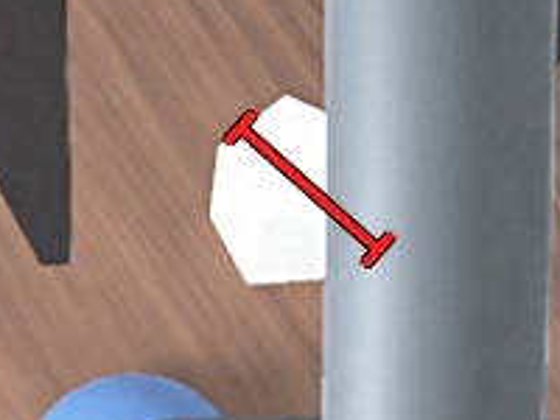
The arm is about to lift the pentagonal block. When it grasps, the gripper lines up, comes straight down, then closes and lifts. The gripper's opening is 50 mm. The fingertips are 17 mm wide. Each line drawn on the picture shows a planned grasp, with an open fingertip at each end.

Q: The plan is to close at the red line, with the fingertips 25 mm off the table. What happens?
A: It's held firmly, and lifts cleanly.
